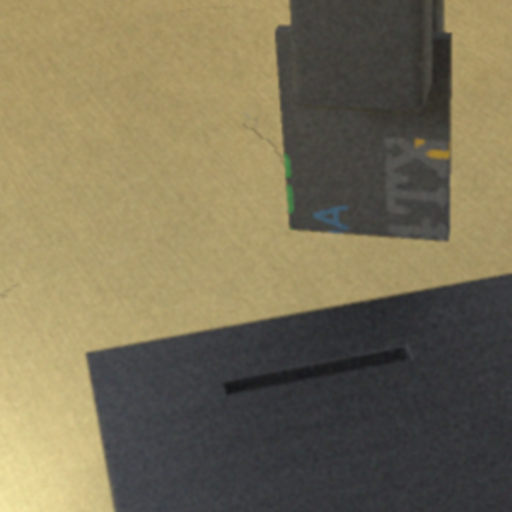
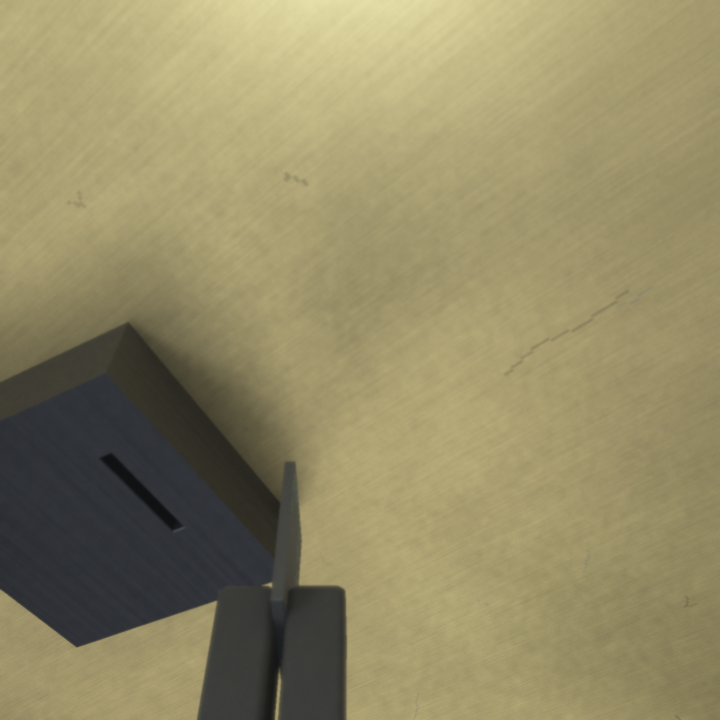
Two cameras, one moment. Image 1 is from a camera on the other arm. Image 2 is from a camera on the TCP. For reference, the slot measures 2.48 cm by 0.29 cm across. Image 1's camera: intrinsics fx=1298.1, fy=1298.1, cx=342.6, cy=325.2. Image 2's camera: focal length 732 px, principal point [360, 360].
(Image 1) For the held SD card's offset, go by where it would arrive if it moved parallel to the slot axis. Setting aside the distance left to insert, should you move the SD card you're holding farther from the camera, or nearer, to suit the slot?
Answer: Nearer
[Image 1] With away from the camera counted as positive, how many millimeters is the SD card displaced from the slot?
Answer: 30.3 mm
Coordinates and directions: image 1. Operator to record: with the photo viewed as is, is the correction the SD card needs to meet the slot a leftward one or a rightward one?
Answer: Leftward
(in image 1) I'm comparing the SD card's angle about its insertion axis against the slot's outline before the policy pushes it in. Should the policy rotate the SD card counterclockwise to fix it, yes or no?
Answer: Yes.
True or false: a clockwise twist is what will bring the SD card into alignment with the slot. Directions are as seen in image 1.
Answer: False
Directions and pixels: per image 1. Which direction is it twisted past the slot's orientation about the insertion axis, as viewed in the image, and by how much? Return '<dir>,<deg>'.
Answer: clockwise,27
